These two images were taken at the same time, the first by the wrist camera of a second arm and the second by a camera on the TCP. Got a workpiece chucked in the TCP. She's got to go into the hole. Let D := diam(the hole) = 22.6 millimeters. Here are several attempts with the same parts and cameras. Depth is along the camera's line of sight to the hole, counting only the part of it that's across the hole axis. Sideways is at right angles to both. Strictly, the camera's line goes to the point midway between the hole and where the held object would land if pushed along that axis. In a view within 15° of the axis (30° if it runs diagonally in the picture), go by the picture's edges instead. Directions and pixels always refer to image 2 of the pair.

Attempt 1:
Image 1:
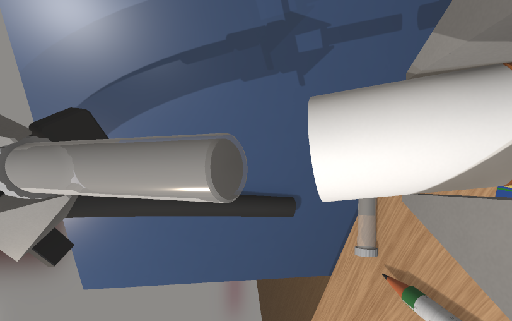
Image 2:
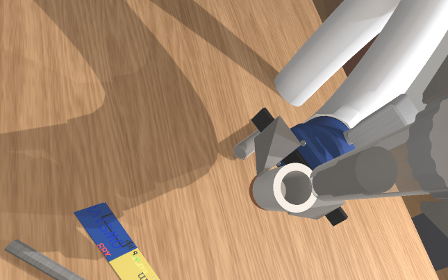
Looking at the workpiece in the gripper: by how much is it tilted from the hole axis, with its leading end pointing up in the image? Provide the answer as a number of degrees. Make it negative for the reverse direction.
-2

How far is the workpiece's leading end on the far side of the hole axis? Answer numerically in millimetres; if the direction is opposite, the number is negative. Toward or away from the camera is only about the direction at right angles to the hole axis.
7.1

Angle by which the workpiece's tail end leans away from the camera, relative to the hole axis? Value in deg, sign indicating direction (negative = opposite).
-10

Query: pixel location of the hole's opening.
[296, 187]

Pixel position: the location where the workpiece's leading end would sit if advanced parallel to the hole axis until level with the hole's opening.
[306, 185]

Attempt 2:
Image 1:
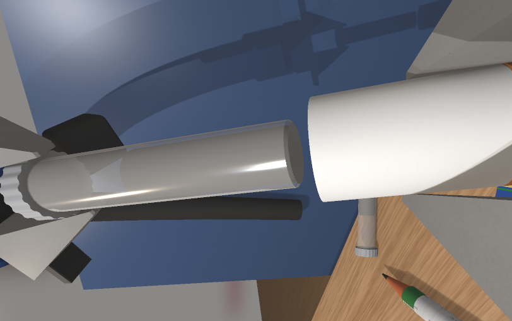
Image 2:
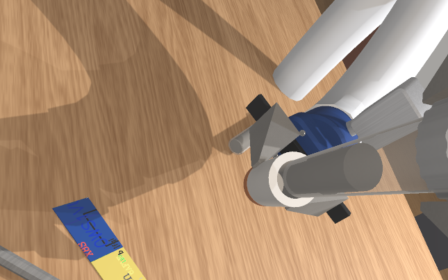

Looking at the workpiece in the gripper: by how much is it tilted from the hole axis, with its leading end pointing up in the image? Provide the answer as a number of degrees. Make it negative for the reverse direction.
0

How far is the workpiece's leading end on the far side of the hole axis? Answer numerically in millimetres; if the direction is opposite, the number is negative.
0.0

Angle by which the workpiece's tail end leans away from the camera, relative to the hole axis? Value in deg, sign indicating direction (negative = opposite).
0

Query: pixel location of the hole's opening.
[295, 179]

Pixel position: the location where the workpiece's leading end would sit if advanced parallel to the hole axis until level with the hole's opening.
[295, 179]

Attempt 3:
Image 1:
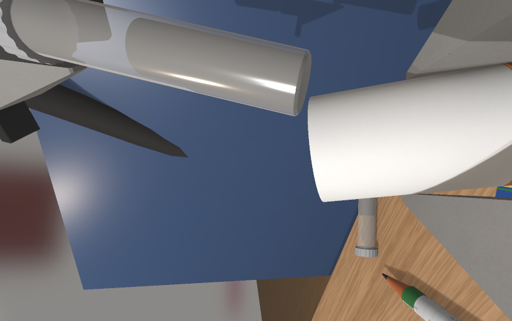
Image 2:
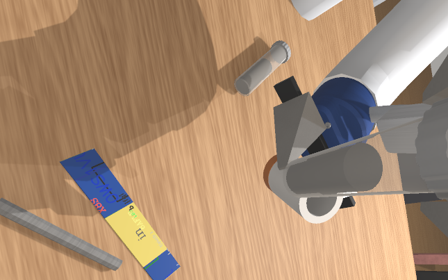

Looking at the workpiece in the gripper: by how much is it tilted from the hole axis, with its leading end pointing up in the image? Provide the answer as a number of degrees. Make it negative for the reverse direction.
-16

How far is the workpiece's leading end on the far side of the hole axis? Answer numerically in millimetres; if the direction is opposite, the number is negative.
-25.0

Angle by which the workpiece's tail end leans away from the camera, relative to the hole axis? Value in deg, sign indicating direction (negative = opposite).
-15

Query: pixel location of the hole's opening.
[322, 199]

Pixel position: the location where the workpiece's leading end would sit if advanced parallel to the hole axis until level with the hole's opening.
[297, 176]
